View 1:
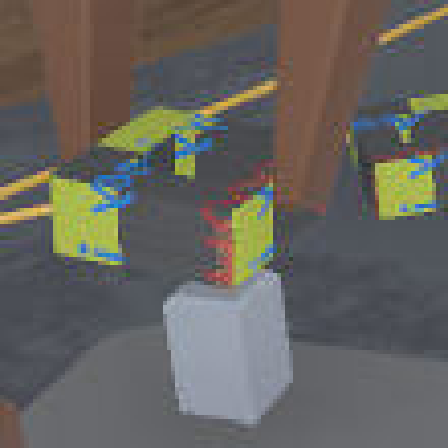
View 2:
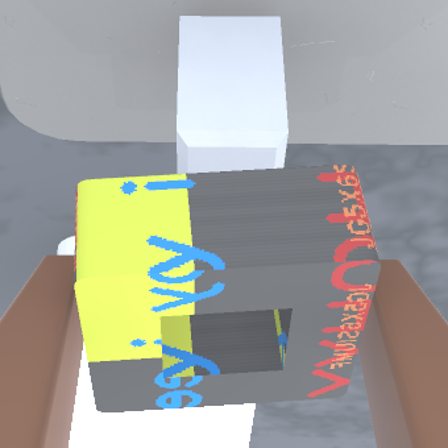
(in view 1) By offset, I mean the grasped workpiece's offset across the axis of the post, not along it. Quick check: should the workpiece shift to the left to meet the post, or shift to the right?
It should shift to the right.
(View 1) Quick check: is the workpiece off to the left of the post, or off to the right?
It's off to the left.
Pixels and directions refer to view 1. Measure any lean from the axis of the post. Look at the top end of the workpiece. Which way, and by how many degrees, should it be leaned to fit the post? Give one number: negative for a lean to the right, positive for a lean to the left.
+6°
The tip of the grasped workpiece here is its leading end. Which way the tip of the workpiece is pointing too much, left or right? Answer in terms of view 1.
It points too much to the left.
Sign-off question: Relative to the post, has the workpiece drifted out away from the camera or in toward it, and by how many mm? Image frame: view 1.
In toward the camera, 1 mm
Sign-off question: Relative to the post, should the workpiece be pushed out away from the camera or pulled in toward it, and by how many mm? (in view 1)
Out away from the camera, 1 mm
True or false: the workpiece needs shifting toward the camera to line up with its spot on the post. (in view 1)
False
